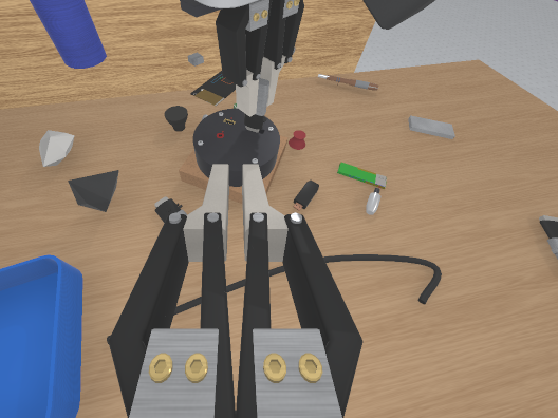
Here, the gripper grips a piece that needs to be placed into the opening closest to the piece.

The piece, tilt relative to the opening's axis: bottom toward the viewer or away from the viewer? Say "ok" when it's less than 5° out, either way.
ok
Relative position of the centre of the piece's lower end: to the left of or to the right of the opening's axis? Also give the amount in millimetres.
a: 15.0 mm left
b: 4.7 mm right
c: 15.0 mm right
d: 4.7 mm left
d
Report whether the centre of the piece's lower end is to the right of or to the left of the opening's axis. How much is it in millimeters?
left, 4.7 mm
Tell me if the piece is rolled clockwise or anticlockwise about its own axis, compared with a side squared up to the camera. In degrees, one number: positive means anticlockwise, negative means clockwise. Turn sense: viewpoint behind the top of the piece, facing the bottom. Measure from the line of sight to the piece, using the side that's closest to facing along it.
-19
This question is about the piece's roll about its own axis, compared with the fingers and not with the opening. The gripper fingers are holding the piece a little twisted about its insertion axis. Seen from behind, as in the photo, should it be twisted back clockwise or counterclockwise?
Clockwise
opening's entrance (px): (257, 130)
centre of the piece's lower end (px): (252, 129)
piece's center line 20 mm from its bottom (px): (254, 115)
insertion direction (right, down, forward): [-0.01, 0.62, 0.78]
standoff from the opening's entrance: 0.2 mm
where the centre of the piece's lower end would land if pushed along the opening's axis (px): (252, 129)
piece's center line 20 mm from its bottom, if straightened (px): (254, 116)
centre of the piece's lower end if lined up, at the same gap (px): (257, 129)
